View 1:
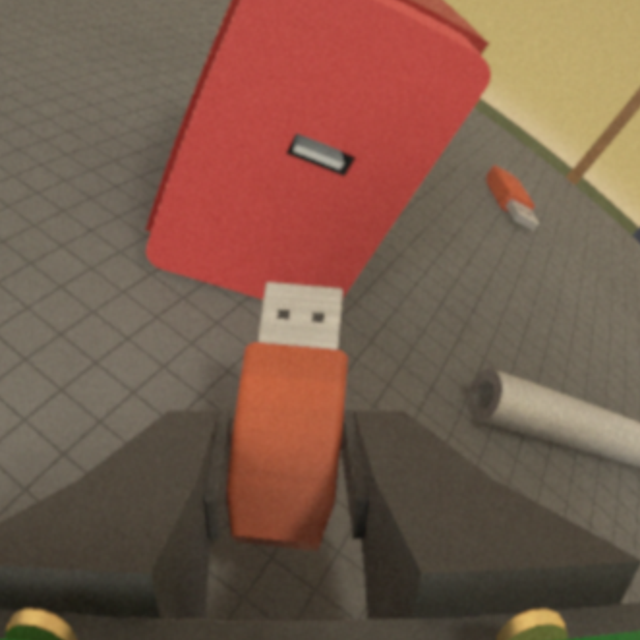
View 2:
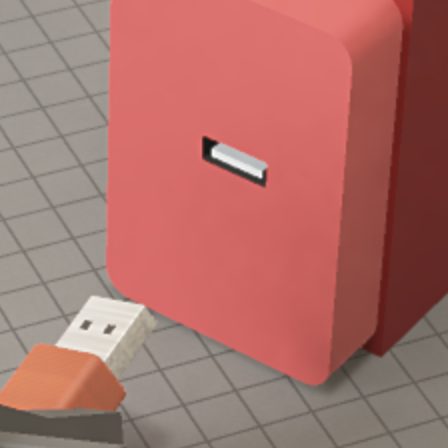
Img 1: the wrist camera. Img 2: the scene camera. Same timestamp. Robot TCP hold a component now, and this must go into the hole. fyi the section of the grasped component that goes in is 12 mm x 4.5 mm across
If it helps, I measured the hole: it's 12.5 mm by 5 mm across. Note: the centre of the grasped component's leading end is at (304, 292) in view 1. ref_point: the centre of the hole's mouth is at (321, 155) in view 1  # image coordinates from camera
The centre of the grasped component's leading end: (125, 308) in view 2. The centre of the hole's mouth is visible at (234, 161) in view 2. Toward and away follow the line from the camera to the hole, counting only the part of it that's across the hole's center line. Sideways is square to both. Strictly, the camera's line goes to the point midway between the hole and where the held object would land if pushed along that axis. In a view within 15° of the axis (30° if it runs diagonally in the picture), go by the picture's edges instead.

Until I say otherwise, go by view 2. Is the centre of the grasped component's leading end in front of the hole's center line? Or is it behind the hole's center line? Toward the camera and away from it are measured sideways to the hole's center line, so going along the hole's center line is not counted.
behind
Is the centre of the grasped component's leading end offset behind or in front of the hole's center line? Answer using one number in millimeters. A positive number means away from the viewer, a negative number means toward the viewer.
8.1
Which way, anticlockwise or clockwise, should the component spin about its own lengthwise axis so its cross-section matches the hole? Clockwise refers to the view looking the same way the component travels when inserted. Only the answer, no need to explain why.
clockwise
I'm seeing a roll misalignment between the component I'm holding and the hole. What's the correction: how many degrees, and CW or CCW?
23° CW
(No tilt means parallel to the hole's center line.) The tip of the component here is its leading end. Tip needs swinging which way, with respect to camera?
Away from the camera.
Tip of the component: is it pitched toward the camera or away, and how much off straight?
Toward, 15°
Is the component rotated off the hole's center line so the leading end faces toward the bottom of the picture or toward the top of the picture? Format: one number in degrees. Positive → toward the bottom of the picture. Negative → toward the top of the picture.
-12
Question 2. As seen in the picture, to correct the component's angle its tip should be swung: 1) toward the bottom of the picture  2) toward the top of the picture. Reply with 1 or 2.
1
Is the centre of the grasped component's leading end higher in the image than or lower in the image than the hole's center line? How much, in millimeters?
lower, 6.4 mm
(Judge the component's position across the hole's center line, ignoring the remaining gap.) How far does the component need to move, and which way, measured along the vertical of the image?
6.4 mm toward the top
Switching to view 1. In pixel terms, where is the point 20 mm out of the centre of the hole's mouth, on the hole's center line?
(326, 209)
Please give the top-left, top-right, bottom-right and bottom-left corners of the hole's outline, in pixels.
(295, 132), (356, 157), (344, 177), (284, 154)
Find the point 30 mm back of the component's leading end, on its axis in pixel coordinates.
(283, 473)
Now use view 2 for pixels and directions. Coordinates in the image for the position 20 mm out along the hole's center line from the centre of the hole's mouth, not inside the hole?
(160, 224)
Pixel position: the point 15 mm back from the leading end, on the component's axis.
(71, 382)
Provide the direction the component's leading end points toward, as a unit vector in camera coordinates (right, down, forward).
[0.54, -0.73, 0.42]
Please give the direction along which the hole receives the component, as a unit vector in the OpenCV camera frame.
[0.59, -0.48, 0.65]
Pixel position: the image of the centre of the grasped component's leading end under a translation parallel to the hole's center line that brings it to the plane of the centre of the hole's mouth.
(234, 214)
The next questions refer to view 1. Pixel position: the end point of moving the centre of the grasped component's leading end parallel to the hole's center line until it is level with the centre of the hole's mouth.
(300, 197)
